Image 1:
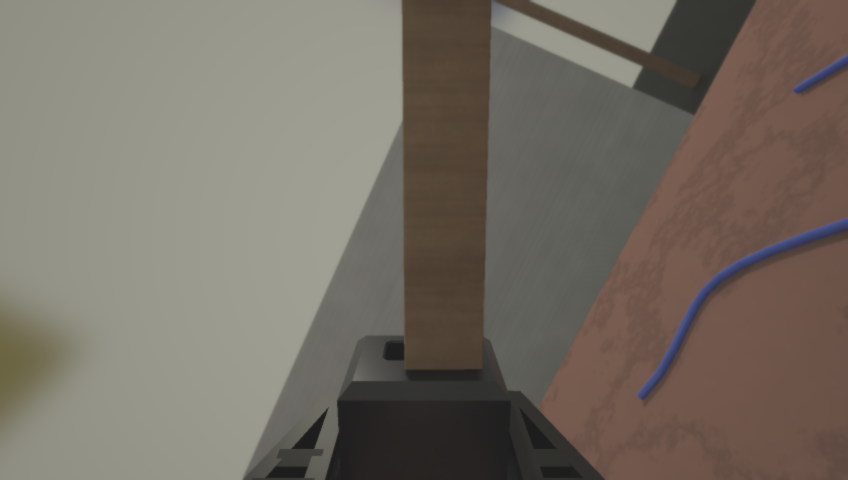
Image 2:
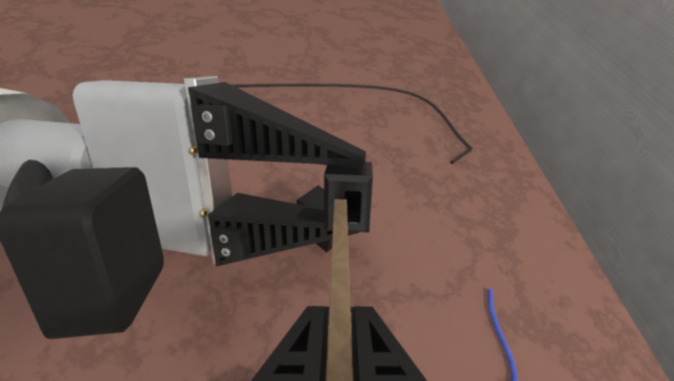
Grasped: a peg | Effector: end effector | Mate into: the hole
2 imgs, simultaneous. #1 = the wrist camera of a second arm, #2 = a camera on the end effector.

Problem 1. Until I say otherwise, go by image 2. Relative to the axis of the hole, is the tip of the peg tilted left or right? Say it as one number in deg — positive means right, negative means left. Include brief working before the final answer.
Tip at [340, 213]
50 mm back along its center line: [340, 289]
If it were straight, that would be at [330, 288]
The difference has a component of 9.9 px right
At about 3.34 px/mm, that's 9.9 / 3.34 = 3.0 mm
Its back end leans asin(3.0 / 50) = 3° that way, so its tip points left
Answer: -3
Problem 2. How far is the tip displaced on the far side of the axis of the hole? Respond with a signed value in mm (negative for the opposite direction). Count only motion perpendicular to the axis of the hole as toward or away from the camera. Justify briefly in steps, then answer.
Image 2: tip at [340, 213], hole at [352, 207]
Image 1: tip at [442, 362], hole at [426, 349]
Let g be the gap along the axis, d the offset away from image 2's camera, and s the offset to the right in image 2
s ≈ -4.9 mm
In image 2 it looks 2.9 mm out along the axis: 0.44 g + 0.9 d + 0.04 s = 2.9
In image 1 it looks -2.1 mm out along the axis: 0.89 g - 0.03 d + 0.46 s = -2.1
Solving: g = 0.3 mm, d = 3.3 mm
Answer: 3.3
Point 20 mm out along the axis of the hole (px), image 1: [426, 246]
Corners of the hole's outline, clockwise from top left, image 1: [387, 341], [464, 341], [468, 359], [383, 359]
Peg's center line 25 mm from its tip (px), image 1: [443, 220]
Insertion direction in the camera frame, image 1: [0.00, 0.98, 0.22]
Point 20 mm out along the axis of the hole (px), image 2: [350, 230]
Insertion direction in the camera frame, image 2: [0.07, -0.39, 0.92]
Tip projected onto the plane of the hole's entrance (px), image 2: [340, 212]
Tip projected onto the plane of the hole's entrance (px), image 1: [442, 363]
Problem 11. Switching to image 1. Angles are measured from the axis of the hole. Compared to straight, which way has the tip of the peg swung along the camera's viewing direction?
Toward the camera
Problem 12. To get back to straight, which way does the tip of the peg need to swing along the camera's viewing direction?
Away from the camera
